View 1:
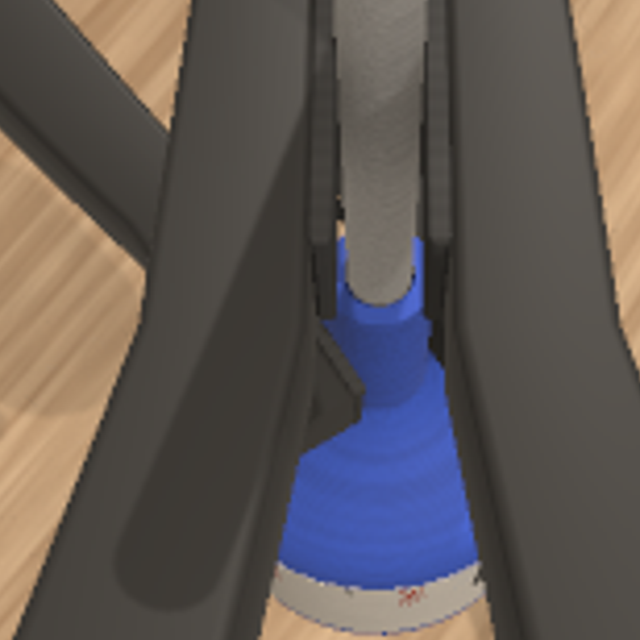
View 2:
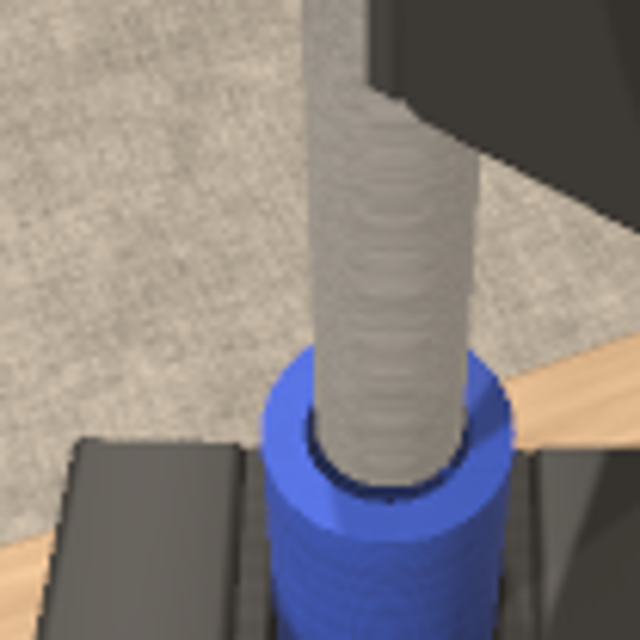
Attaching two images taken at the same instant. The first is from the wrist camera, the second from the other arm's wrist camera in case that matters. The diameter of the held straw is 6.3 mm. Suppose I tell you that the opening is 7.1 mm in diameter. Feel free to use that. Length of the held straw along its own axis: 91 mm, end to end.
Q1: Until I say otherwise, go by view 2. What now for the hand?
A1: It's lined up and straight, so guide it straight in.
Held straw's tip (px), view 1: (379, 275)
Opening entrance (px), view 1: (378, 273)
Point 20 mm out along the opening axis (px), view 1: (379, 192)
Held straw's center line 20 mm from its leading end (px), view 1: (380, 194)
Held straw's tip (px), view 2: (389, 422)
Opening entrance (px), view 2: (388, 430)
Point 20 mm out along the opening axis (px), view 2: (392, 149)
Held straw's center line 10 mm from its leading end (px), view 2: (391, 295)
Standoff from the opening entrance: 0.2 mm
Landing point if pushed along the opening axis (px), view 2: (389, 424)
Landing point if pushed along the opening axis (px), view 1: (379, 276)
